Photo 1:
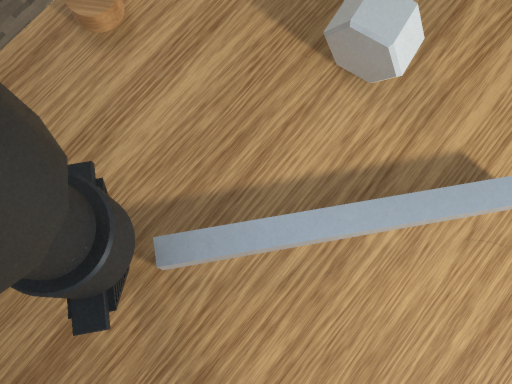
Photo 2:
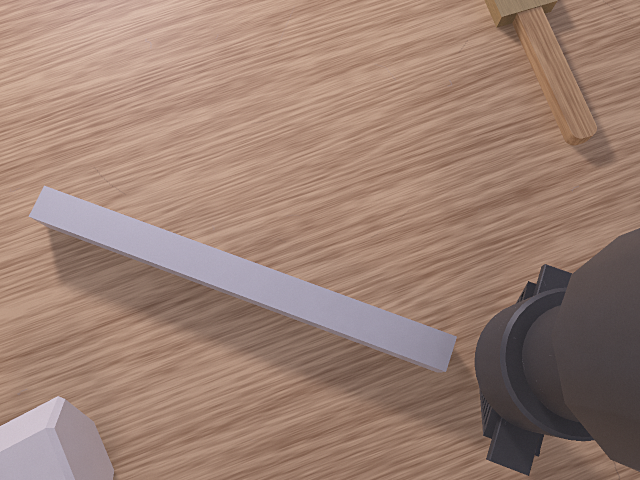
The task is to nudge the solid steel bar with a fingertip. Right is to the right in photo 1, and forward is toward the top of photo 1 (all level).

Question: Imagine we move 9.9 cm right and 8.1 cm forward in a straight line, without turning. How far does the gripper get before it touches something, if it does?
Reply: About 2.4 cm
